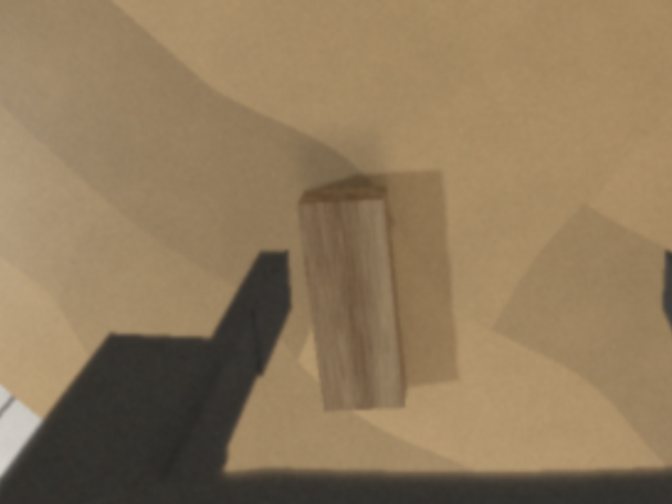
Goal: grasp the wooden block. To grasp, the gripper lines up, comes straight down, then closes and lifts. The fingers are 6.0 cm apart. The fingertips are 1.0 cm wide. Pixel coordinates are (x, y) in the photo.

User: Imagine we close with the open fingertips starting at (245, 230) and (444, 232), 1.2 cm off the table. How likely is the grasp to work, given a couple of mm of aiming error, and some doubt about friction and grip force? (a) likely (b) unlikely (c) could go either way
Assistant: c
